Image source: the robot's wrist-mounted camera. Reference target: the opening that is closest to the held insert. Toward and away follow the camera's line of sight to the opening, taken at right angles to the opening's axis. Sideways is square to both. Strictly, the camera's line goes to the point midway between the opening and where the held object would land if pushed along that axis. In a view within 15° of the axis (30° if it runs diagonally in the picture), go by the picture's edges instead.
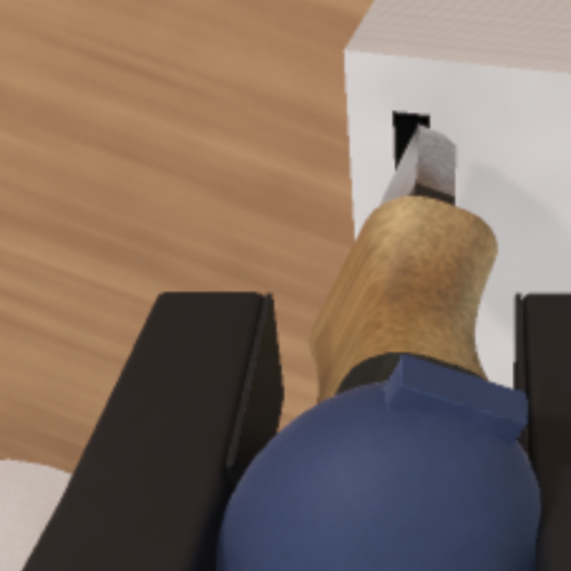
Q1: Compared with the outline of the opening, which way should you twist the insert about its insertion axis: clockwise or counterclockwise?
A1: Twist it counterclockwise.
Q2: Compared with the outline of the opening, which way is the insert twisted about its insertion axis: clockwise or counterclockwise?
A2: It's twisted clockwise.
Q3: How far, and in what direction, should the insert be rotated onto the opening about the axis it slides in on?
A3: 24 degrees counterclockwise
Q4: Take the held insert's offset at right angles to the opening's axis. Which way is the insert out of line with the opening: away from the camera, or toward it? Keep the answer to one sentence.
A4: It is out of line toward the camera.
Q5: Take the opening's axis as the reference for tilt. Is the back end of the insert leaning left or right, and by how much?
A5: Right, 11°
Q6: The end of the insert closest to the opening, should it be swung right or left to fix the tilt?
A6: It should be swung right.
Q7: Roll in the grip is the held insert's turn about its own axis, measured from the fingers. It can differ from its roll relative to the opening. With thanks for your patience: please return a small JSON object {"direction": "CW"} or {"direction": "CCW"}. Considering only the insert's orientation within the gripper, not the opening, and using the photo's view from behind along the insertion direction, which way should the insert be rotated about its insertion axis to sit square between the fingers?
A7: {"direction": "CCW"}
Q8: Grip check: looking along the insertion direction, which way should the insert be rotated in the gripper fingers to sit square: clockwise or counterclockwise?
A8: Counterclockwise
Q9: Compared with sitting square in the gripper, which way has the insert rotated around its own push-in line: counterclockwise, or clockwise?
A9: It has rotated clockwise, by 24 degrees.
